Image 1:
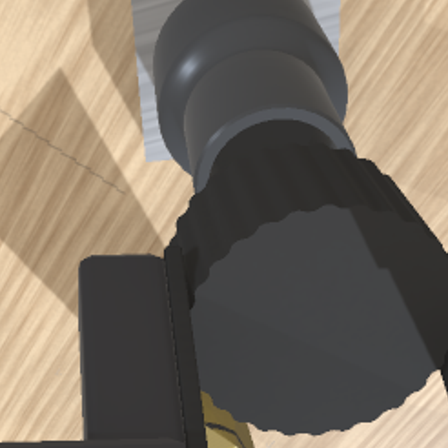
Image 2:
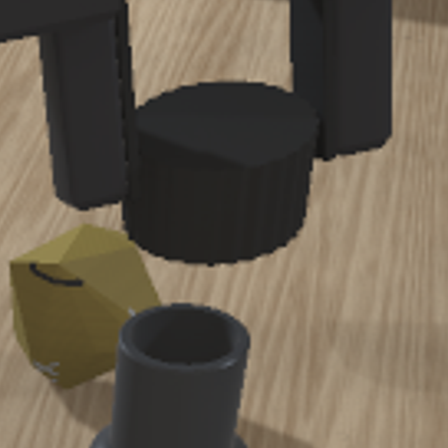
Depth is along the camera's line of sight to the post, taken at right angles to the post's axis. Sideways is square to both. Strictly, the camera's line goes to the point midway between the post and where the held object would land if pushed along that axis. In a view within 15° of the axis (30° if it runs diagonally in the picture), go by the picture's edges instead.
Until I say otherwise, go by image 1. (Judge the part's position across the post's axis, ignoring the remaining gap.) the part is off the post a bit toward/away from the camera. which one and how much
toward, 1.5 mm

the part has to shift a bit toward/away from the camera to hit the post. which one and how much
away, 1.5 mm

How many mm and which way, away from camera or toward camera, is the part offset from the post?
1.5 mm toward the camera.

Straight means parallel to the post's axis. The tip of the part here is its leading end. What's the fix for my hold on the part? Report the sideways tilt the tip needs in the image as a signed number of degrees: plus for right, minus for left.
4°

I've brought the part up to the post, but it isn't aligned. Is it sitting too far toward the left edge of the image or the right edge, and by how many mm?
The left edge, 1.1 mm

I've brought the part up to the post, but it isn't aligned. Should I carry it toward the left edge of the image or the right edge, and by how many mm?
The right edge, 1.1 mm
